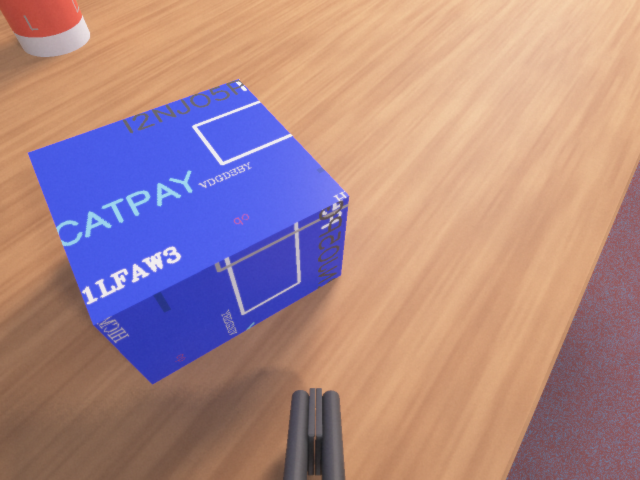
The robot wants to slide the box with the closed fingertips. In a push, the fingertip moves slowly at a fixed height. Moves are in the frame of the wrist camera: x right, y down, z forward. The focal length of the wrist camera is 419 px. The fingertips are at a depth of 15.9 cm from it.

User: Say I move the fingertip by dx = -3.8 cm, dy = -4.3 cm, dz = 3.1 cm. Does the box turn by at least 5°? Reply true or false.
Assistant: false
